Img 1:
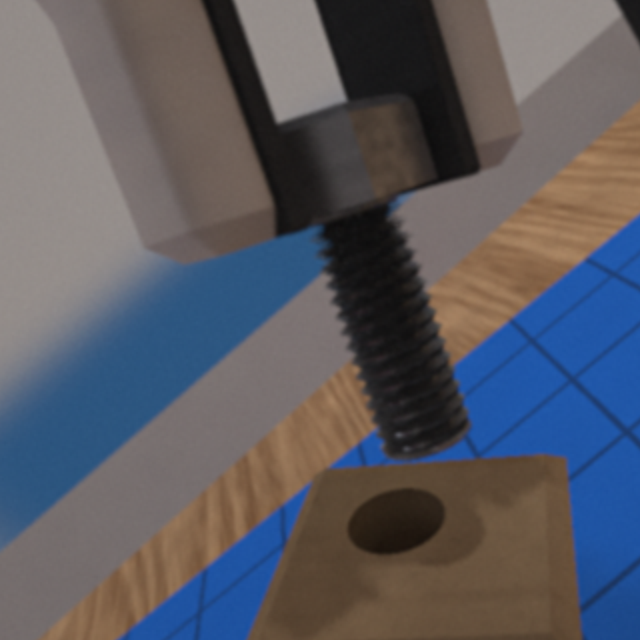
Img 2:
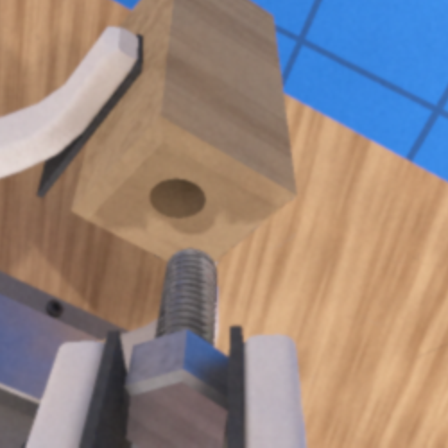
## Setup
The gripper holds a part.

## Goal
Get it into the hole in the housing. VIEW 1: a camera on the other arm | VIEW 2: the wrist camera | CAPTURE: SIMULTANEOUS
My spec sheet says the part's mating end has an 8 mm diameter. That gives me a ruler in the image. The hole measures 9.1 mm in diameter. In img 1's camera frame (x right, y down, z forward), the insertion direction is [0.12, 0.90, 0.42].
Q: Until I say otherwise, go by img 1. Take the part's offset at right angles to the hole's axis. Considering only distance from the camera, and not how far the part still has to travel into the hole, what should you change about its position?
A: Move it farther from the camera

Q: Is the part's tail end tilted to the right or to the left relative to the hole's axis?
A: Left

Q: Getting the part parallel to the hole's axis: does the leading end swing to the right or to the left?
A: Left

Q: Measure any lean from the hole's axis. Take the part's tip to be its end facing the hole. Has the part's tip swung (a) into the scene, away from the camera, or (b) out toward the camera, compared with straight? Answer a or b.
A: b

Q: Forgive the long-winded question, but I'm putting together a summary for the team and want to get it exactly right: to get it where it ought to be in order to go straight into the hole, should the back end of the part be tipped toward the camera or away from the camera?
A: Toward

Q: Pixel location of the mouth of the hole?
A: [396, 519]

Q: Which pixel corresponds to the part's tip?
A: [428, 440]

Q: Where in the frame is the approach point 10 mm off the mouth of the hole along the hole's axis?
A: [377, 428]

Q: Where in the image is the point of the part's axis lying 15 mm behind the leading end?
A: [371, 269]

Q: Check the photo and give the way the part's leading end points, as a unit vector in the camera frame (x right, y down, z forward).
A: [0.29, 0.93, 0.21]

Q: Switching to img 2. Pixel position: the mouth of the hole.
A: [177, 198]

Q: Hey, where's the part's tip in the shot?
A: [191, 269]

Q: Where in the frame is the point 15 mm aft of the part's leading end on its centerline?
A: [184, 344]

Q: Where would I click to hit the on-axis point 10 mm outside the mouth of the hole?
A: [174, 250]

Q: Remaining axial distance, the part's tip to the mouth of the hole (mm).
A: 9.8 mm

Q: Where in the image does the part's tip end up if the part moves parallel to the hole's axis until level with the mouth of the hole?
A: [193, 218]

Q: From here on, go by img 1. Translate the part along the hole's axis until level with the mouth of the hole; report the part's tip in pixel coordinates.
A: [445, 531]

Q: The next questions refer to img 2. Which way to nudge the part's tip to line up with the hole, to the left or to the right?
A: Left

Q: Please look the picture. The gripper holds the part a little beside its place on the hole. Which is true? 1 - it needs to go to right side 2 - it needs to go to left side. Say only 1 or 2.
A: 2
